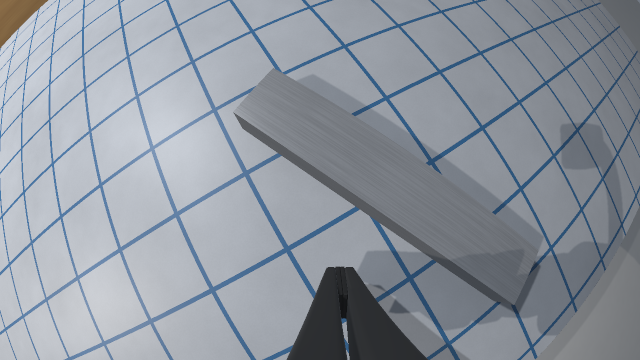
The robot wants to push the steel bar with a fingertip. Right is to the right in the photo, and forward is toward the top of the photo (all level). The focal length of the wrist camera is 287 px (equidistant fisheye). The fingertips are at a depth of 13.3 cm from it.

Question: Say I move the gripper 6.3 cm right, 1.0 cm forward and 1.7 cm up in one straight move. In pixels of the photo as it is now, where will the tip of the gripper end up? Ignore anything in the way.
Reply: [474, 251]

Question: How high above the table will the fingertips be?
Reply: 3.5 cm

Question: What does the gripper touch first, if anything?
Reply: Nothing

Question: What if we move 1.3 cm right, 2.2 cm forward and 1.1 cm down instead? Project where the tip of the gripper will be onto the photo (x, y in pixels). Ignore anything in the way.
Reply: [361, 235]
